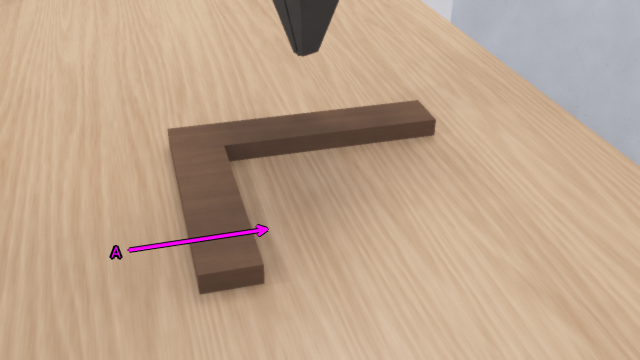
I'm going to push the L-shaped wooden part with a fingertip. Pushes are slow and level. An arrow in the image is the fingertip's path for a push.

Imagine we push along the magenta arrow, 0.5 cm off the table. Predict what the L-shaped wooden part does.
It slides, and turns counterclockwise by about 20° (seen from above).
